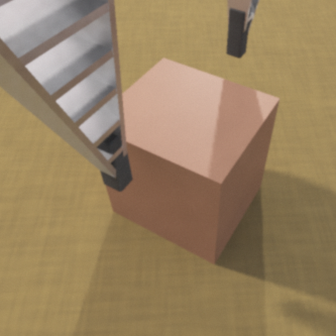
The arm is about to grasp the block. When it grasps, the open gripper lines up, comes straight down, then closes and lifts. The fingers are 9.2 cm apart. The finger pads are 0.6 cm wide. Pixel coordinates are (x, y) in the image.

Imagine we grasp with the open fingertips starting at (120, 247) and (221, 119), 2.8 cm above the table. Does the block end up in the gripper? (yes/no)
yes
